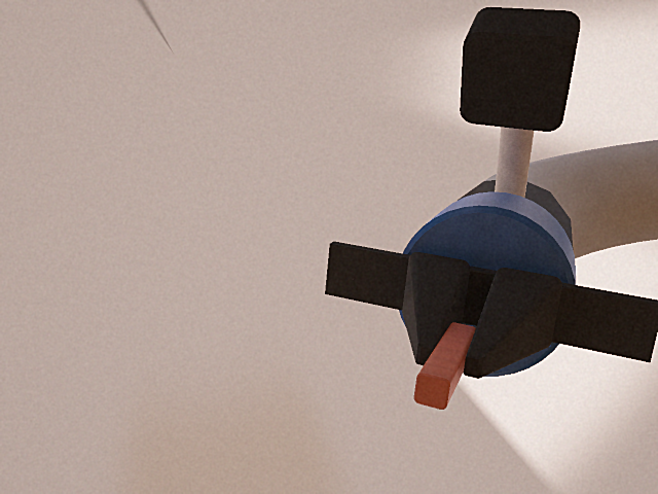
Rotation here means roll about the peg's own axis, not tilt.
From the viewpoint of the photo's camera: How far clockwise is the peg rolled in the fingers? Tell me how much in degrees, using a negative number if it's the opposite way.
0.0
